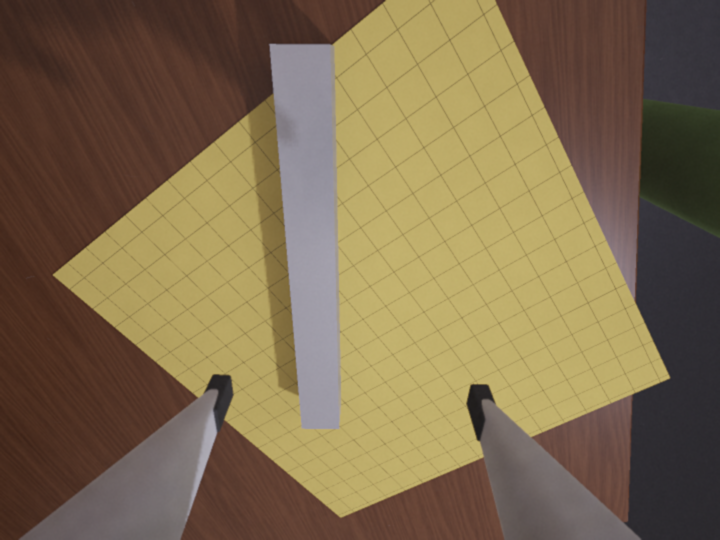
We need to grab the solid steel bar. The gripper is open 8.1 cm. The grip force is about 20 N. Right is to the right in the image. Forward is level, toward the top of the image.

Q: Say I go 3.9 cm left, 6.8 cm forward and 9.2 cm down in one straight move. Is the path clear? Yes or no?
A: Yes
